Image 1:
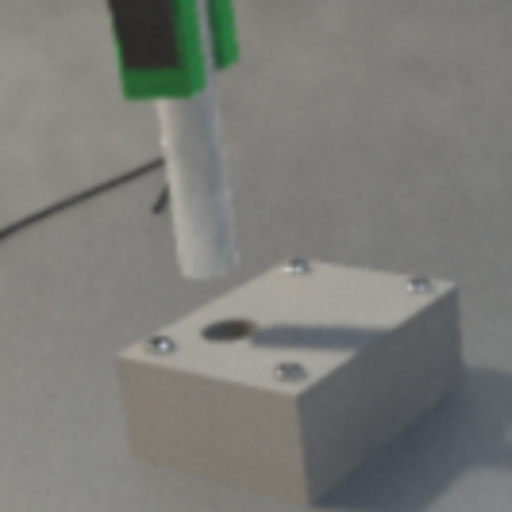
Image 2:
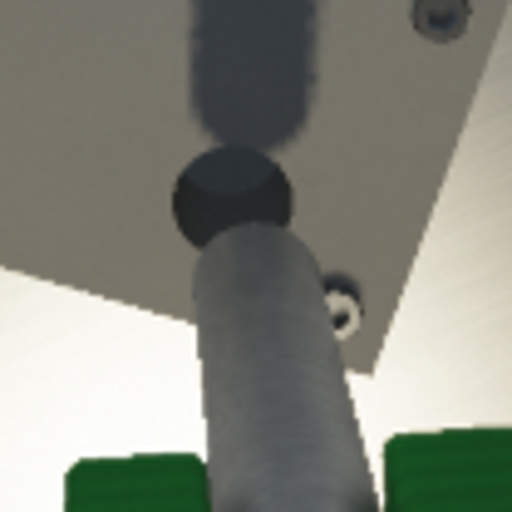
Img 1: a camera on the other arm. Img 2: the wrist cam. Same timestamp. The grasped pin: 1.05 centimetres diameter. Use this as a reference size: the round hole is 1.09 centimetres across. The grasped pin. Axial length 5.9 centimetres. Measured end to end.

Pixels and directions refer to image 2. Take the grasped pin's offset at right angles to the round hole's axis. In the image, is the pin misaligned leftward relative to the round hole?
No
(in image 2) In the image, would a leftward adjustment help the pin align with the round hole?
Yes
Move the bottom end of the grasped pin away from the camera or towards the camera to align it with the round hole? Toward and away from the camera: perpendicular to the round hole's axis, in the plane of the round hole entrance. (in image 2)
towards
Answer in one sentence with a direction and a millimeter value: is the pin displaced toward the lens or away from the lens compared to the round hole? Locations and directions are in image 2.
It is displaced 1.7 mm away from the lens.
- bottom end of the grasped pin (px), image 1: (210, 267)
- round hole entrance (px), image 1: (229, 330)
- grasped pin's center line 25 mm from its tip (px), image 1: (192, 135)
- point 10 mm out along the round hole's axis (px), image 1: (223, 280)
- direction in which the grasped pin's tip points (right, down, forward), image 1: [0.09, 0.94, 0.32]
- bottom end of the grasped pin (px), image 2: (255, 282)
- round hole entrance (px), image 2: (232, 203)
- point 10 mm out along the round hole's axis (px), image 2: (236, 249)
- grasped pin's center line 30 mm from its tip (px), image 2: (290, 483)
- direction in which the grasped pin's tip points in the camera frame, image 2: [0.02, -0.19, 0.98]
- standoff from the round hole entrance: 13.0 mm
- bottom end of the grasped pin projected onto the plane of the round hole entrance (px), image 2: (249, 219)
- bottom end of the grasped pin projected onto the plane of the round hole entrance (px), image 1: (218, 333)
